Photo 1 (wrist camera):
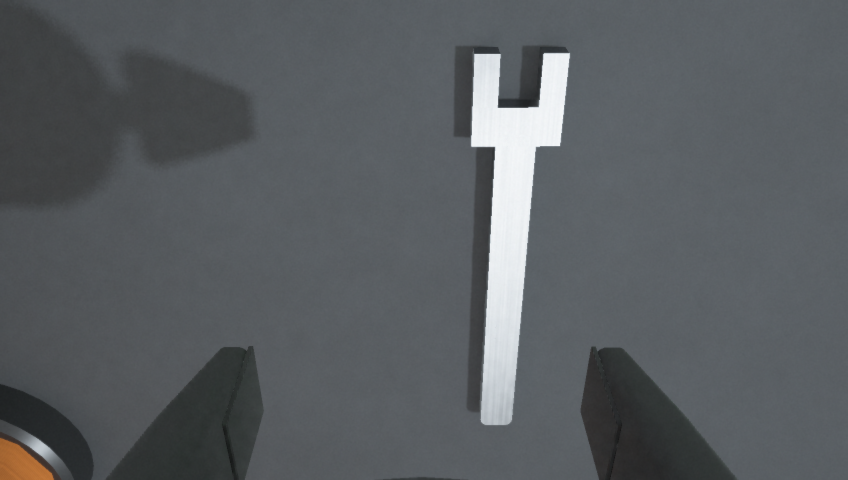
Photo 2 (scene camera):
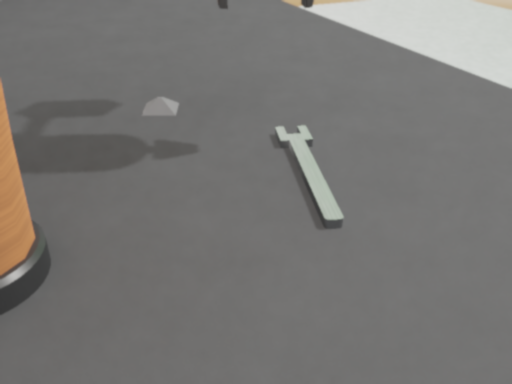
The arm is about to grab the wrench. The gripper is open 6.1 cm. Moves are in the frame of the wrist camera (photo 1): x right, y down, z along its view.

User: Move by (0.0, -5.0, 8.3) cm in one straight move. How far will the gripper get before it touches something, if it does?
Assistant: All the way

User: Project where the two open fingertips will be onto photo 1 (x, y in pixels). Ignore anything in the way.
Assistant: (324, 164) and (520, 164)

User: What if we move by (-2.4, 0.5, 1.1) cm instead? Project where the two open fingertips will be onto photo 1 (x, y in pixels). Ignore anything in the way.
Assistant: (154, 392) and (455, 393)

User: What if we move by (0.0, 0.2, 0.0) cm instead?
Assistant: (259, 387) and (585, 388)

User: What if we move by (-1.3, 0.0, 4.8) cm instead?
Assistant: (255, 340) and (491, 341)

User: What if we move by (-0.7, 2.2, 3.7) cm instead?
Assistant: (268, 437) and (520, 437)

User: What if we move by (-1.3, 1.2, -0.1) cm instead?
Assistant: (190, 446) and (518, 447)

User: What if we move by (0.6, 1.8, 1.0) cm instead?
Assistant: (298, 458) and (601, 458)
